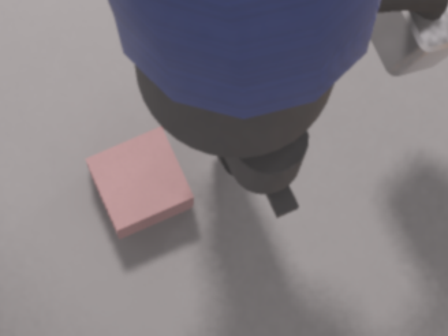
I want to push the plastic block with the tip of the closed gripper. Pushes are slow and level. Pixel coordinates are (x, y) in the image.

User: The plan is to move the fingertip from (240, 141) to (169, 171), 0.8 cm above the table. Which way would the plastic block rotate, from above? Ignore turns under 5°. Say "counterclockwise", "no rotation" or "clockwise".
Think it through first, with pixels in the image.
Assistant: In the image, it goes mostly left.
The center of mass is at (140, 183).
The push's line passes through the center of mass.
Pushing left, through the center of mass, slides it with almost no turn.
Answer: no rotation
